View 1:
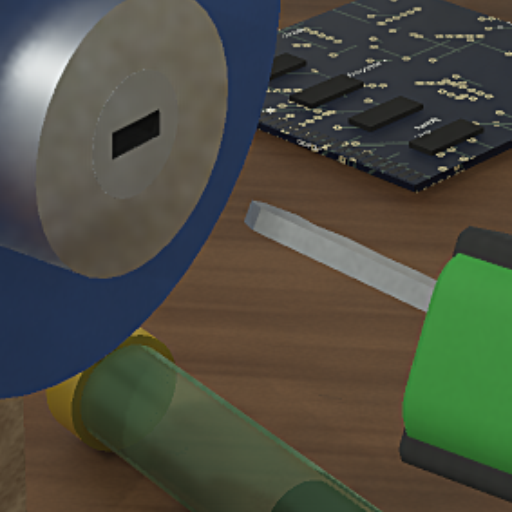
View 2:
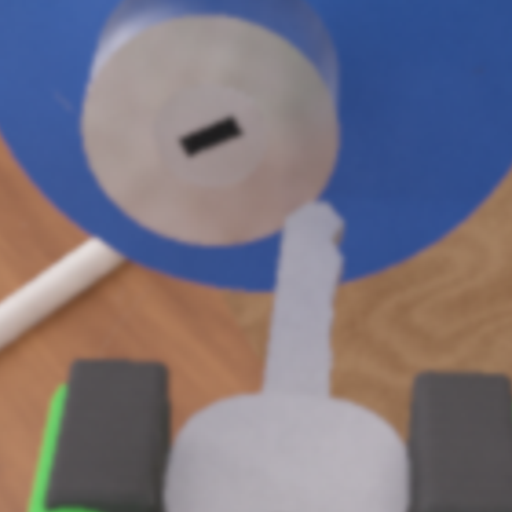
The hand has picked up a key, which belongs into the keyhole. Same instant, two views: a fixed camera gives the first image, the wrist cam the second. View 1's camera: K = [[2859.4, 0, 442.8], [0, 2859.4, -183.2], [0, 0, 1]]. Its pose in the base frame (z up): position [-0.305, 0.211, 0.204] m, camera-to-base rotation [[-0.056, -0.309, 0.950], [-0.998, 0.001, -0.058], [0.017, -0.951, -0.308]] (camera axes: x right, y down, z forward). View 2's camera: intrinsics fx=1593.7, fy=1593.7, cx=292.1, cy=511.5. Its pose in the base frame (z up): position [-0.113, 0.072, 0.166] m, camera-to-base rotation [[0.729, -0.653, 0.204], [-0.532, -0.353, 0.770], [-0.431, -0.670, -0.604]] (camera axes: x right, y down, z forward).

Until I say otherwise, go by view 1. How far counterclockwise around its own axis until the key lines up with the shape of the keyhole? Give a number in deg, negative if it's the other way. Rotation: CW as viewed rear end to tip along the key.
+27
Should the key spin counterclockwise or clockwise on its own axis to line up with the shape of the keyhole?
Counterclockwise
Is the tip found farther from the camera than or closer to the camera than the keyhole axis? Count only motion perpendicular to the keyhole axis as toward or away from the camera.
Farther
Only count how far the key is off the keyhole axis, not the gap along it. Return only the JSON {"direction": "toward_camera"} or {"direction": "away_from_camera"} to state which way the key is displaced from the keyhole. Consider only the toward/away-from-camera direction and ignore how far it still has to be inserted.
{"direction": "away_from_camera"}
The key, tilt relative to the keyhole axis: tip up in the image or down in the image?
Up
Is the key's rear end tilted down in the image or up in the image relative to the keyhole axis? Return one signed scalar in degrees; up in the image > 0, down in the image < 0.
-5
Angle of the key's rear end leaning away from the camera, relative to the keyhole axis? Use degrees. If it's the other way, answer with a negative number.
-3
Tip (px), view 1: (253, 212)
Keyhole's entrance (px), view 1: (135, 134)
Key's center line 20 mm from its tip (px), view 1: (413, 287)
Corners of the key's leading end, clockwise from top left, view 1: (251, 200), (263, 202), (255, 224), (243, 221)
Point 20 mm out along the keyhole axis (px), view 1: (306, 188)
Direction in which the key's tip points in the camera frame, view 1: [-0.77, -0.26, 0.58]
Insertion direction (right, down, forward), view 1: [-0.83, -0.19, 0.53]
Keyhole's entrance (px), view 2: (210, 136)
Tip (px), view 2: (317, 211)
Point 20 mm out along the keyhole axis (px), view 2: (198, 238)
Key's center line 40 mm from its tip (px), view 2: (288, 483)
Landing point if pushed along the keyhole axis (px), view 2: (318, 175)
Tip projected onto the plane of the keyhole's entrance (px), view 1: (194, 192)
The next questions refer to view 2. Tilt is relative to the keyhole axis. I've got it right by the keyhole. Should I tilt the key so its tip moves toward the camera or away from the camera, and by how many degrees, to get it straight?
Tip away from the camera, 5°
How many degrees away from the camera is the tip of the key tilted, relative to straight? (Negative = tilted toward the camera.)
-5°
